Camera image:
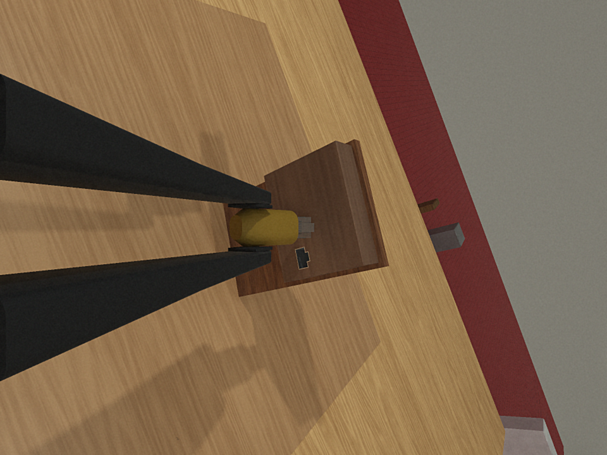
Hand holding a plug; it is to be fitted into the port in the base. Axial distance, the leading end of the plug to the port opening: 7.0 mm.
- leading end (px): (306, 227)
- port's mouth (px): (301, 258)
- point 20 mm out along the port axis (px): (278, 260)
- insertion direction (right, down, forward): [0.63, 0.00, 0.78]
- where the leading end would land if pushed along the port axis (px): (314, 227)
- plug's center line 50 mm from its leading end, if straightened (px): (238, 227)

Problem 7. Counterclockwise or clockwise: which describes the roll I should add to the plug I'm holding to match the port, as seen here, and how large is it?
Counterclockwise, 15°.

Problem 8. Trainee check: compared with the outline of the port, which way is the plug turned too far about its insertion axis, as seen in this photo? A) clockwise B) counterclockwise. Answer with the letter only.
A

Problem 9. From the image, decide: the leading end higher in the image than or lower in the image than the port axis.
higher

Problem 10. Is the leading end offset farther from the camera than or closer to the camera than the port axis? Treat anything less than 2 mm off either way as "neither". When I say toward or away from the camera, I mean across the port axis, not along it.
closer

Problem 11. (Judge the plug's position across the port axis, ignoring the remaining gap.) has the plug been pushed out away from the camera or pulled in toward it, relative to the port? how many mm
pulled in toward the camera, 11 mm
